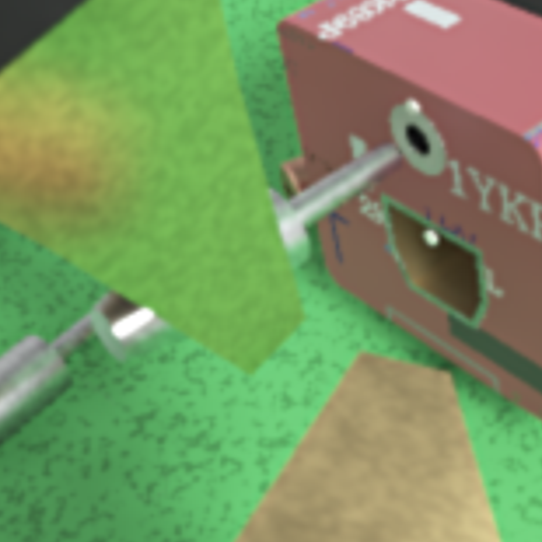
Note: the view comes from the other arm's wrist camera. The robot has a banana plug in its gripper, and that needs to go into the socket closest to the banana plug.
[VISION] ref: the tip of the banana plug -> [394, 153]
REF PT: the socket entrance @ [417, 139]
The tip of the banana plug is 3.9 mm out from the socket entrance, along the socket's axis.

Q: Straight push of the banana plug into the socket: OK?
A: Yes. It's lined up and straight, so slide it straight in.
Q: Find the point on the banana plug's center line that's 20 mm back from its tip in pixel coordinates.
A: [268, 233]
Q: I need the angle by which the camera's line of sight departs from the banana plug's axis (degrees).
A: 61°
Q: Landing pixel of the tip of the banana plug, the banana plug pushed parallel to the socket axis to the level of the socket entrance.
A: [417, 138]
